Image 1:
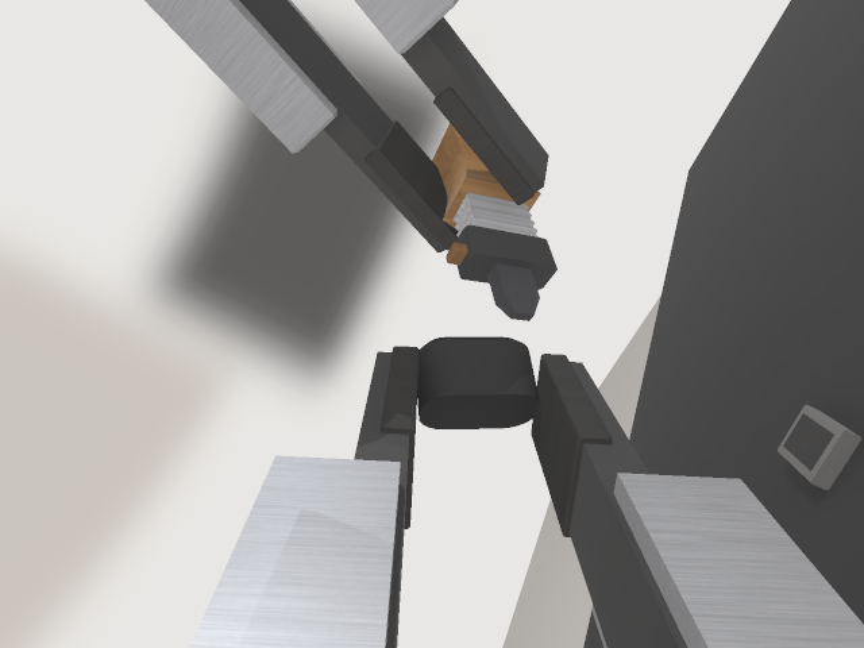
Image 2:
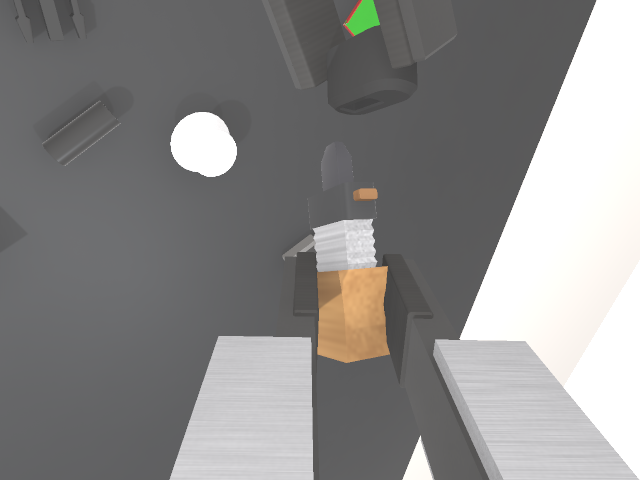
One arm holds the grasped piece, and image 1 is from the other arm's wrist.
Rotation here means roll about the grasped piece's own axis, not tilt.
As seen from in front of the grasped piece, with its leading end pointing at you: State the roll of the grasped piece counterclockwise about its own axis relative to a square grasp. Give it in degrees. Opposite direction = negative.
25
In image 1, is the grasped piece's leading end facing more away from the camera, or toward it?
toward
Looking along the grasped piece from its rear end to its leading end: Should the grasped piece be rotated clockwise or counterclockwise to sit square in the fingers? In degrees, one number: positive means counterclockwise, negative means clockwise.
25
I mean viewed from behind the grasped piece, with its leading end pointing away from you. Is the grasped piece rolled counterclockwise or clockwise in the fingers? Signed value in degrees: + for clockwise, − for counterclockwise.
25
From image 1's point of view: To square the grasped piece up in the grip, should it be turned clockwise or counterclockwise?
clockwise
